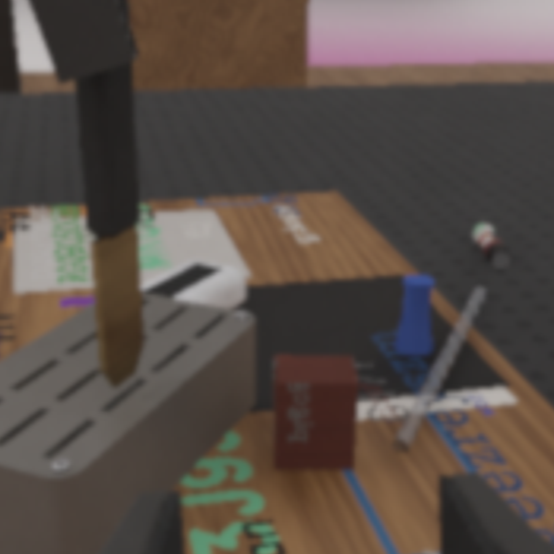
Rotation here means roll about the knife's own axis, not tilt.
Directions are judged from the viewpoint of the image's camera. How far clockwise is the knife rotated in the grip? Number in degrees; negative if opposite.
+29.8
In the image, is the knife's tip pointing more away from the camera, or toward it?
Away
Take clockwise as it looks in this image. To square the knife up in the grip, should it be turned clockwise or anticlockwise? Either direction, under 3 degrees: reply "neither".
Anticlockwise
